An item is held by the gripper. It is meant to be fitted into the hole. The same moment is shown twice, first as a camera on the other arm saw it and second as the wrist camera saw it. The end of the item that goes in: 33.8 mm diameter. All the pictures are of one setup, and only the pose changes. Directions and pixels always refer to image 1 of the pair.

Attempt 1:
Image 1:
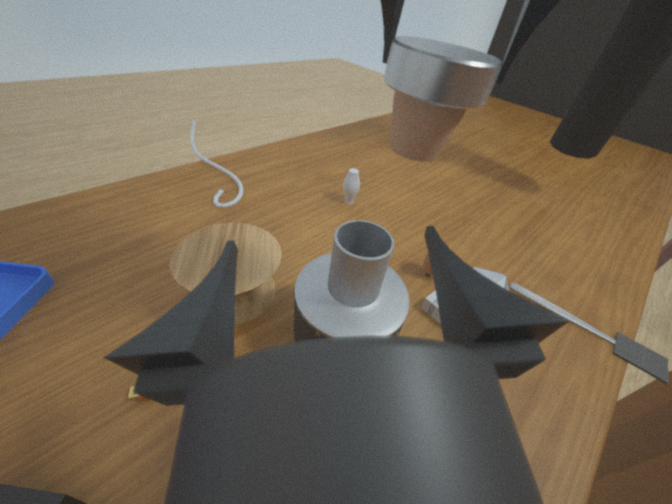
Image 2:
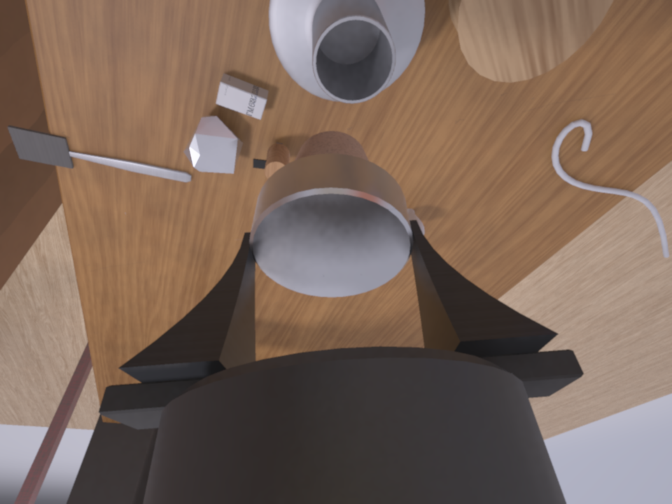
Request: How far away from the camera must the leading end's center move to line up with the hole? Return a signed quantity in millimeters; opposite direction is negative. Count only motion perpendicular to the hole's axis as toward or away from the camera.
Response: -12
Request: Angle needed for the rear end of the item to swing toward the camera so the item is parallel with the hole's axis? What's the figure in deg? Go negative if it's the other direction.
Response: +1
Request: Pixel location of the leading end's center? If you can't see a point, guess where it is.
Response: (413, 150)
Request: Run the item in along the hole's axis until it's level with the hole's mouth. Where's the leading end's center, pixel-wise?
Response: (389, 232)

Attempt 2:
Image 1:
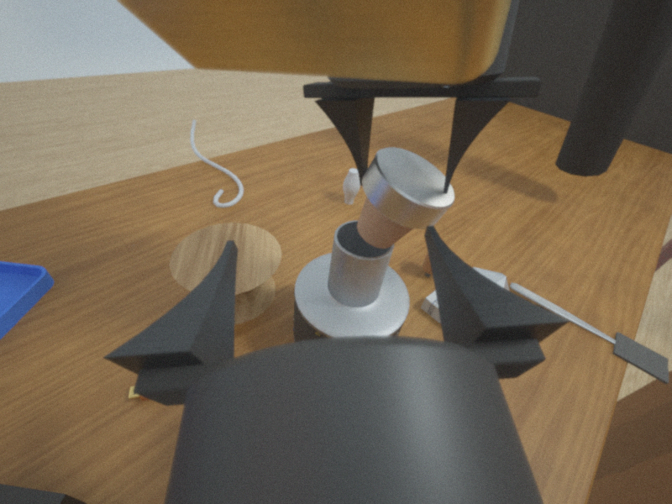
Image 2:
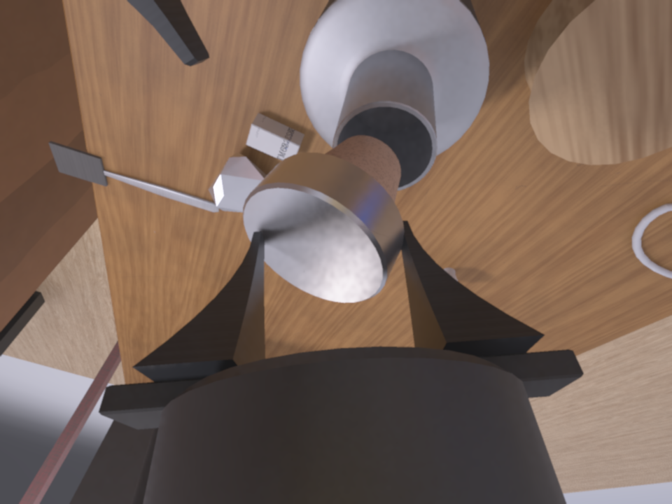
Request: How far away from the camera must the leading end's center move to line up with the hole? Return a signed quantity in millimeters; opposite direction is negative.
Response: -3
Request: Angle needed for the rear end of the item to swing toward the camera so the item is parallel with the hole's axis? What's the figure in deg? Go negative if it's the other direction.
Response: -2
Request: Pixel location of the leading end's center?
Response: (375, 232)
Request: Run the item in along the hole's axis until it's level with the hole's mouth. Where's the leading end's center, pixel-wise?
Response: (374, 237)

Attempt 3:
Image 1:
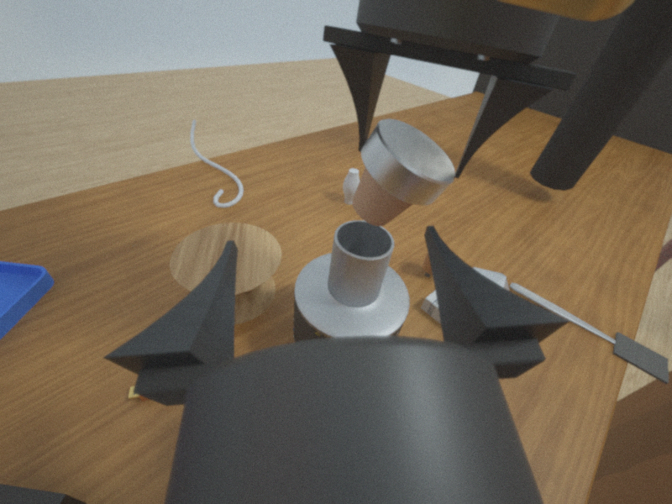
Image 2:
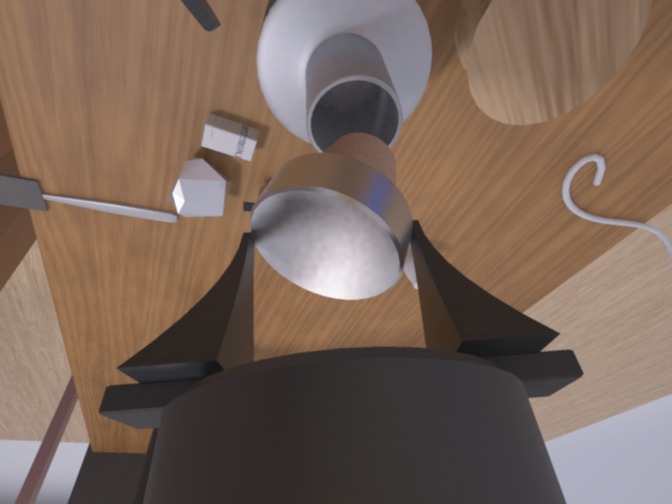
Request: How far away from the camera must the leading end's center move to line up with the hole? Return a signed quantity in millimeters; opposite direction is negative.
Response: -6
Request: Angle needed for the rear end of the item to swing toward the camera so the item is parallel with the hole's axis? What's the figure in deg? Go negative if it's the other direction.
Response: -3
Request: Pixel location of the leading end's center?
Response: (370, 209)
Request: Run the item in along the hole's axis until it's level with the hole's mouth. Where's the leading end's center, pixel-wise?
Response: (365, 232)

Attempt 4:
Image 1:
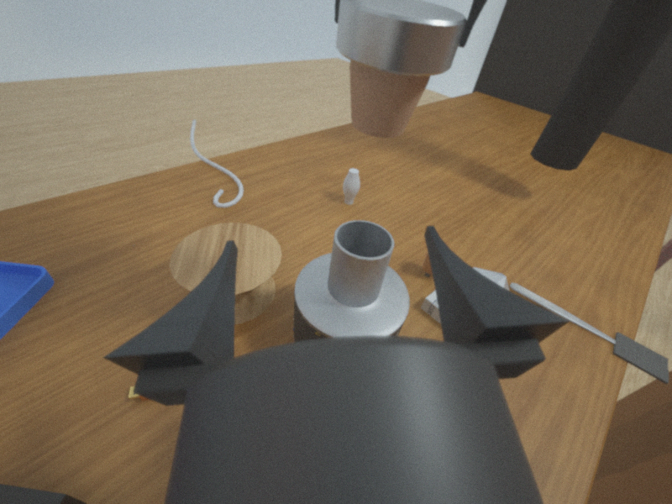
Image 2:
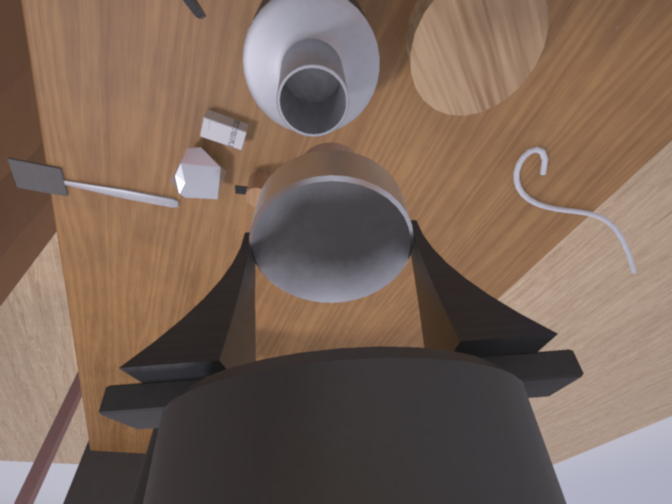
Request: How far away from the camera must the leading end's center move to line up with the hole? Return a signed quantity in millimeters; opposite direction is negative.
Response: -1
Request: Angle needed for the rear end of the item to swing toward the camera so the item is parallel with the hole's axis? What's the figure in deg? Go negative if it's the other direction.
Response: -4
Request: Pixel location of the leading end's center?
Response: (377, 125)
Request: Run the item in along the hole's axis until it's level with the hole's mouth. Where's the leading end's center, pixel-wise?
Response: (355, 235)

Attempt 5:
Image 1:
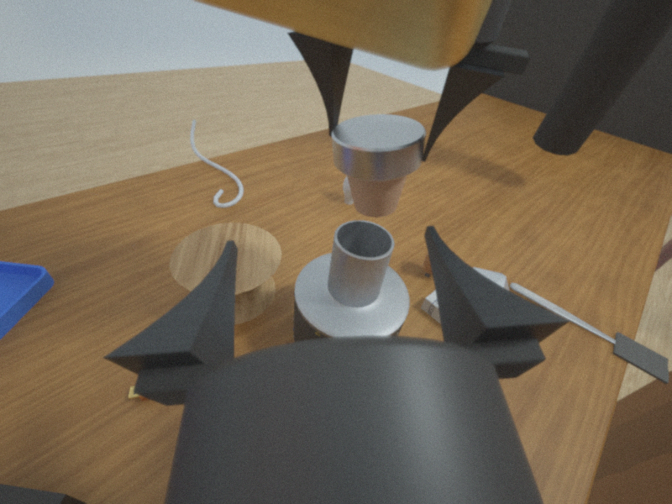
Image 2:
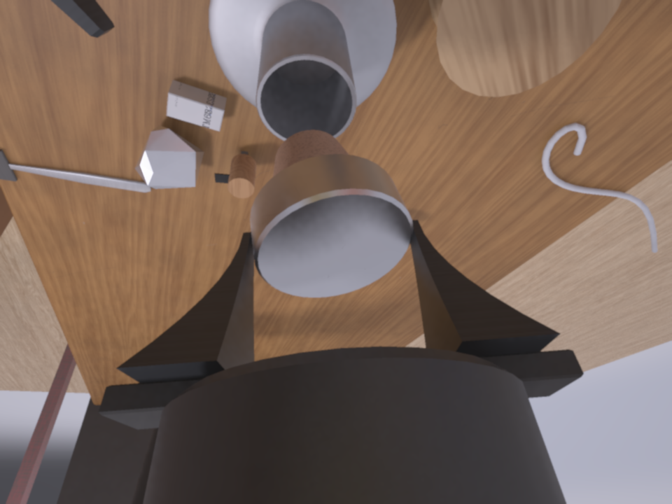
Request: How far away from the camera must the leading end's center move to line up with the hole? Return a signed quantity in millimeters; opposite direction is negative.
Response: -10
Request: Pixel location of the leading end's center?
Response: (375, 205)
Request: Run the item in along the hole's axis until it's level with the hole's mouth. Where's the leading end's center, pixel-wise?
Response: (369, 229)
